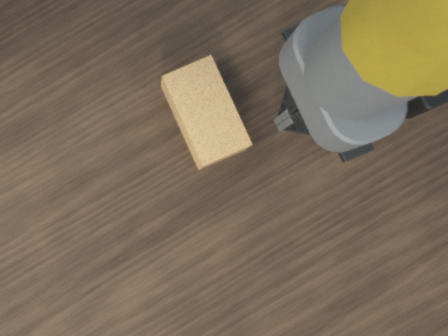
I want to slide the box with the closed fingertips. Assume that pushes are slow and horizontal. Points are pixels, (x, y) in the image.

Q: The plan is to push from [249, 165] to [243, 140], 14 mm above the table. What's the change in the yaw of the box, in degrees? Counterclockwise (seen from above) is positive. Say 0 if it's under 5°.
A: 10
